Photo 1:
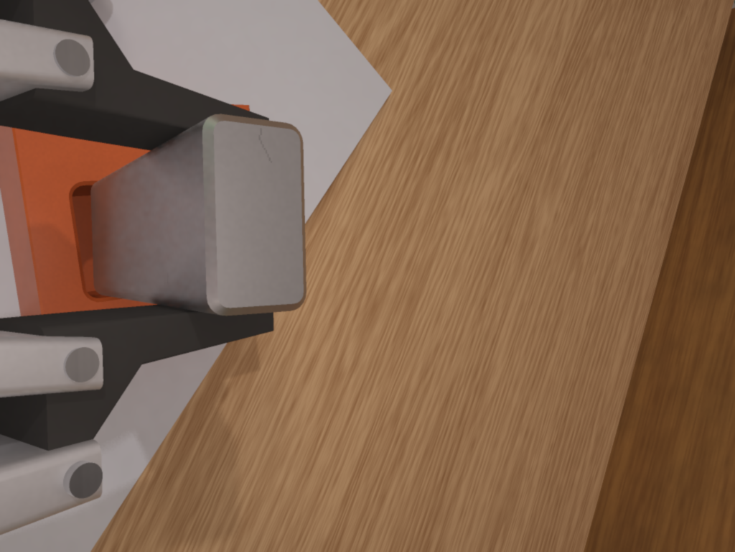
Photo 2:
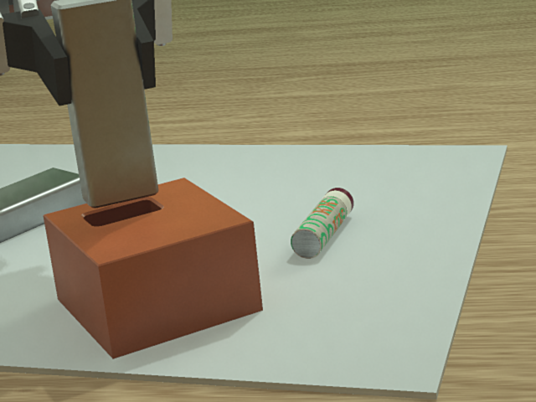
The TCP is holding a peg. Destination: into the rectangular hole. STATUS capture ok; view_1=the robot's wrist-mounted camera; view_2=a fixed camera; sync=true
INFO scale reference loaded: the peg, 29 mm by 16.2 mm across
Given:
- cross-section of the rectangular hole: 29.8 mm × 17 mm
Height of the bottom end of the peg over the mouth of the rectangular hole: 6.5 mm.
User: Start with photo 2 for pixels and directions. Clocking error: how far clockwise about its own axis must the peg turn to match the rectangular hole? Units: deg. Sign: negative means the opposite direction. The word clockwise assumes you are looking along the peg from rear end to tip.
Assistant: -6

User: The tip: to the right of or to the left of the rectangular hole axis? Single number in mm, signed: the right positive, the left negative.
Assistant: 0

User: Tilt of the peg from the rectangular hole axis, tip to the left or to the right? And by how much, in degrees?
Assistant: 0°

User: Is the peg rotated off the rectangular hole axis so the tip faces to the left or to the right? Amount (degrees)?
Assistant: 0°

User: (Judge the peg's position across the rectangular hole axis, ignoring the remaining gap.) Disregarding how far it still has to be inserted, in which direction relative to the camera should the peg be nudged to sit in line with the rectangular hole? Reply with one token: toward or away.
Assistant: away

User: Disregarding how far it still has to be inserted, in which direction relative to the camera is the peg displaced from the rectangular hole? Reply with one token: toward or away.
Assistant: toward

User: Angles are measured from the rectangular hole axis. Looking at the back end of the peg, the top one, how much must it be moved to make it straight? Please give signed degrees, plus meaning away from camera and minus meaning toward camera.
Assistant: -2°

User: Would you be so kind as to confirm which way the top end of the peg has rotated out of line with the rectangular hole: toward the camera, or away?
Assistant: Away
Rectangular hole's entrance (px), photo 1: (114, 240)
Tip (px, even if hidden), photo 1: (125, 238)
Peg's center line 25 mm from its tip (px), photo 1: (152, 233)
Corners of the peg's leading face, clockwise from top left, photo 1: (94, 185), (151, 188), (153, 288), (98, 291)
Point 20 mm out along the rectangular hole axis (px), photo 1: (136, 237)
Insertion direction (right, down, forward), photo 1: [-0.61, -0.01, 0.79]
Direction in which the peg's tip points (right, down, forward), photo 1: [-0.58, -0.01, 0.82]
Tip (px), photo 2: (121, 197)
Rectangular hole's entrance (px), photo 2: (122, 211)
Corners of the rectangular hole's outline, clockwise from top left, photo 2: (80, 214), (147, 196), (163, 208), (95, 226)
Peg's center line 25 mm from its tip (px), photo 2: (111, 137)
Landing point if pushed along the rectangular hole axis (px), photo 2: (123, 212)
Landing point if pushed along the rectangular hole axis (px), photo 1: (118, 239)

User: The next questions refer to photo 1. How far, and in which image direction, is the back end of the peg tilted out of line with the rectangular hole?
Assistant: 2° to the left

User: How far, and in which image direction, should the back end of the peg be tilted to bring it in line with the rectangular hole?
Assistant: 2° to the right
